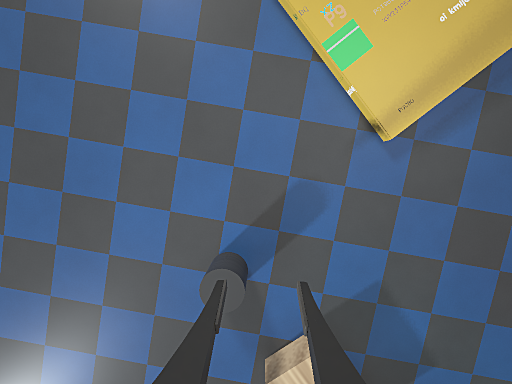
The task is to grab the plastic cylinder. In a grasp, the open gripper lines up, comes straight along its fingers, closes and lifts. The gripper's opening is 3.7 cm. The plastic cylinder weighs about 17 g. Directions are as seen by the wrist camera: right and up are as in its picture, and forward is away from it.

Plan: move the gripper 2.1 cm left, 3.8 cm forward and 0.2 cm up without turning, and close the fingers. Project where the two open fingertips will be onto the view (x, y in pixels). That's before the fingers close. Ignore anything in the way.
(201, 261) and (256, 262)

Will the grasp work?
Yes
